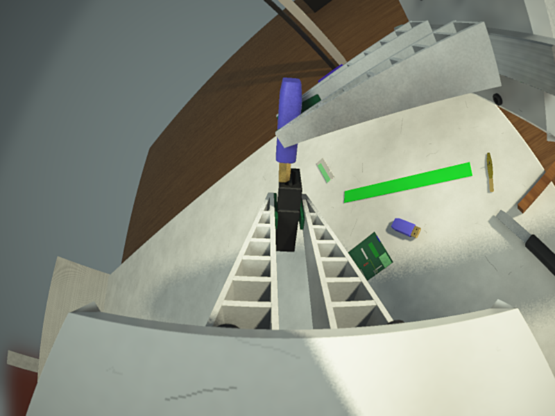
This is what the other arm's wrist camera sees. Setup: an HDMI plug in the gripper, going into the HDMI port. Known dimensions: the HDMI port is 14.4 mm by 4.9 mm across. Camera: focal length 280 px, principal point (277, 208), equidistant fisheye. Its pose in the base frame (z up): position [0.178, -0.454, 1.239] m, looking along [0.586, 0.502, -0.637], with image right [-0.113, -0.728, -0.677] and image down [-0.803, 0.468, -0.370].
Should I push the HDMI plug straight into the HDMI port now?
Not yet. Move the HDMI plug 2.8 mm right and 0.5 mm to the near side. Then guide it straight in.
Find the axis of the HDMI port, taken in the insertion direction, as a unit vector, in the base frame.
[-0.33, 0.71, -0.62]
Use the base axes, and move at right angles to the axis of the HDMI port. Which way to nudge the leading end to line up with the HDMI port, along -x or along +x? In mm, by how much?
-x, 1.1 mm
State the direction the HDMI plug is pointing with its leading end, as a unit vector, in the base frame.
[-0.34, 0.71, -0.61]
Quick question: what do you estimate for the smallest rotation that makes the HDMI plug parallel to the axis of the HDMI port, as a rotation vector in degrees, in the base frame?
[0, -1, -1]
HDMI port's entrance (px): (290, 177)
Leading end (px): (283, 174)
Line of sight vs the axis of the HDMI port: 62°
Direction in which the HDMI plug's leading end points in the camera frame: [-0.06, 0.84, 0.55]
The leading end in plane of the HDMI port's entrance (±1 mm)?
Yes
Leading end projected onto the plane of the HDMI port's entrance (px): (283, 175)
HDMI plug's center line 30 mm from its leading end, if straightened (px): (289, 105)
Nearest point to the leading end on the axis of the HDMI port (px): (290, 176)
